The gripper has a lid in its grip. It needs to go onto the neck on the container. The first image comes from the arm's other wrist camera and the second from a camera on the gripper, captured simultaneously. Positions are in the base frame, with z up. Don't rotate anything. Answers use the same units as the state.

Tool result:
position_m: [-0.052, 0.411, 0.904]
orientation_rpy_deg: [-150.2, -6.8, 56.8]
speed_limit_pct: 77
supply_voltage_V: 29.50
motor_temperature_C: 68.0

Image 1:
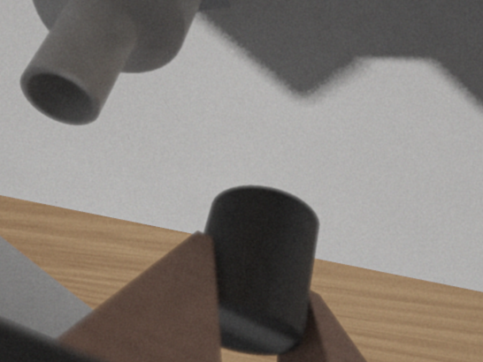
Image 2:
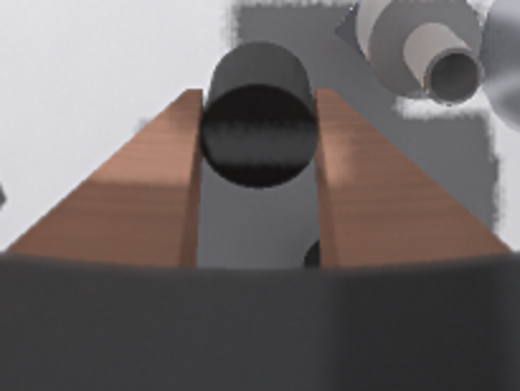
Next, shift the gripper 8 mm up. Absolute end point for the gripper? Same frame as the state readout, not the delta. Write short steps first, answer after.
Now at [-0.052, 0.411, 0.904]
Move by [0.000, 0.000, 0.008]
x: -0.052 + 0.000 = -0.052
y: 0.411 + 0.000 = 0.411
z: 0.904 + 0.008 = 0.912
Answer: [-0.052, 0.411, 0.912]
